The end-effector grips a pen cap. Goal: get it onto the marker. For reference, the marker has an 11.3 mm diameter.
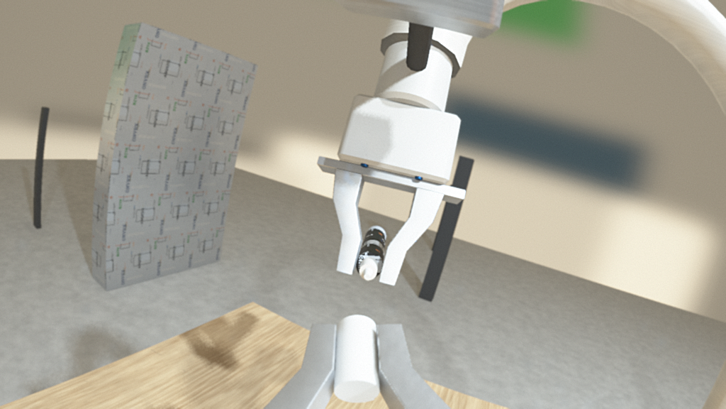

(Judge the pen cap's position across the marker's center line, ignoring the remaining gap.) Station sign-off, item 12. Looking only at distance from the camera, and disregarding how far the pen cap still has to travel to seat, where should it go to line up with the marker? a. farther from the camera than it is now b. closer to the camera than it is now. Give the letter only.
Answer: b

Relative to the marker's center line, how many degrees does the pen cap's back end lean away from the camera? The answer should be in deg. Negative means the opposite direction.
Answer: 19

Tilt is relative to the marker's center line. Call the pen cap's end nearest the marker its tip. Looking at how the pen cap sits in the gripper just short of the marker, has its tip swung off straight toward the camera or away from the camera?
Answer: Its tip has swung 19° toward the camera.

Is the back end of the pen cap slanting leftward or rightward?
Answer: It slants rightward.

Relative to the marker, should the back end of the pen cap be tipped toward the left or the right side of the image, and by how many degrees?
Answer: Toward the left side, 9 degrees

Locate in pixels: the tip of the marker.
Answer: (367, 276)

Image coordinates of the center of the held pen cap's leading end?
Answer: (356, 327)

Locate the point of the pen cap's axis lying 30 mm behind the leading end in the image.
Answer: (356, 386)

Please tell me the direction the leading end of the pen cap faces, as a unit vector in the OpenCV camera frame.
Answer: [-0.01, -0.48, 0.88]

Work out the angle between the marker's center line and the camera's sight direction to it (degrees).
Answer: 20°

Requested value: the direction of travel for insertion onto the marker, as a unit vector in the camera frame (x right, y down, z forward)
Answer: [0.08, -0.13, 0.99]

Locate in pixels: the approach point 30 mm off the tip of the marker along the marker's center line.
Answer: (362, 296)

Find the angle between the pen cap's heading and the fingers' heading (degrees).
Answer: 0°

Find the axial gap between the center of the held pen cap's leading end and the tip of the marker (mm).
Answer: 58.9 mm

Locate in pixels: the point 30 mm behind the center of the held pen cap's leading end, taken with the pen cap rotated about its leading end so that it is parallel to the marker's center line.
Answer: (348, 366)

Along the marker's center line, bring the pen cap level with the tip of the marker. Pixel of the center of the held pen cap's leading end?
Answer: (366, 281)
